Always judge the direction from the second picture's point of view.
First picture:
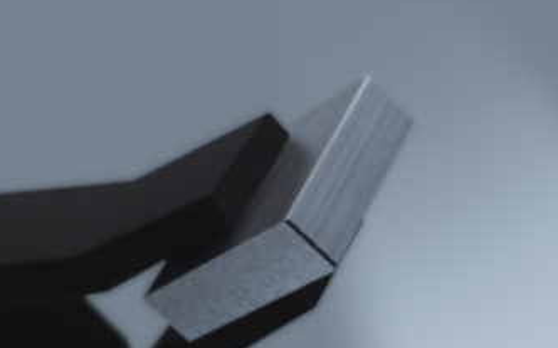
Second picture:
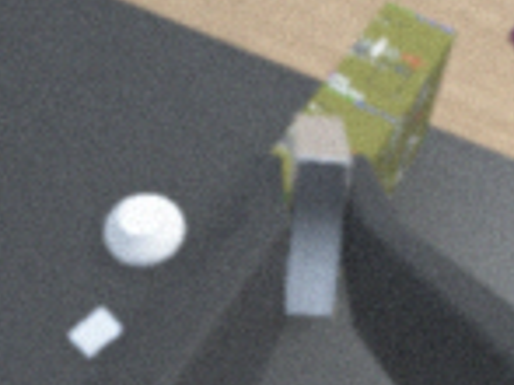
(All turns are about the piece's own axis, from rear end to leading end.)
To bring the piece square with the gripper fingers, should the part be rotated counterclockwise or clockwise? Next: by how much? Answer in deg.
4° counterclockwise
